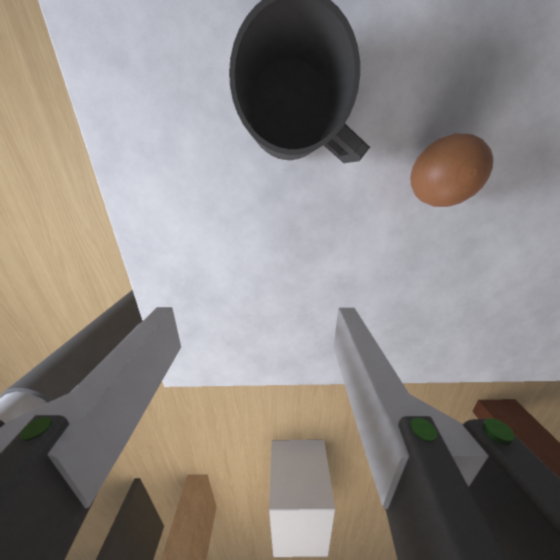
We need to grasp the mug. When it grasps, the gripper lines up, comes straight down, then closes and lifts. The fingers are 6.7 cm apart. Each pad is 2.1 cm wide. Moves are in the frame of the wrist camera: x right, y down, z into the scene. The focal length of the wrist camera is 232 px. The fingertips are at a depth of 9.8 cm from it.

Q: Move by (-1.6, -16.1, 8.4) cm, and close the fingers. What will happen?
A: It's held firmly, and lifts cleanly.

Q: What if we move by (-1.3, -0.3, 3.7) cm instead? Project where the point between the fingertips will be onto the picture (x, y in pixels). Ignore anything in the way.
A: (240, 310)

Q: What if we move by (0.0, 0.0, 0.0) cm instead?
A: (256, 328)
